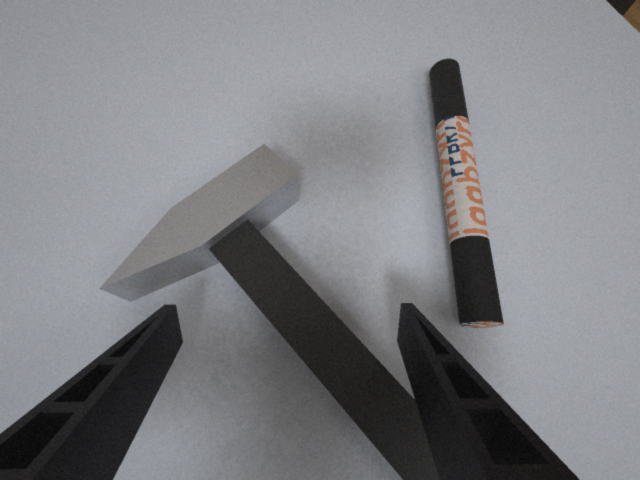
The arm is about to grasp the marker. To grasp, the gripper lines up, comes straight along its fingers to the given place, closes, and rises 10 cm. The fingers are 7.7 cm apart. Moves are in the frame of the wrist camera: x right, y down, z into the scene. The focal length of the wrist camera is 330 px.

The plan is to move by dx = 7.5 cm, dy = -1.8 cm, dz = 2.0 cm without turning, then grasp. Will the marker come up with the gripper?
Yes

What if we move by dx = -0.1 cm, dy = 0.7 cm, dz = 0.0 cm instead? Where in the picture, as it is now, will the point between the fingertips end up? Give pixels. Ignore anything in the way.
(285, 342)

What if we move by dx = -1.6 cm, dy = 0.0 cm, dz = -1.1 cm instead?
(234, 331)
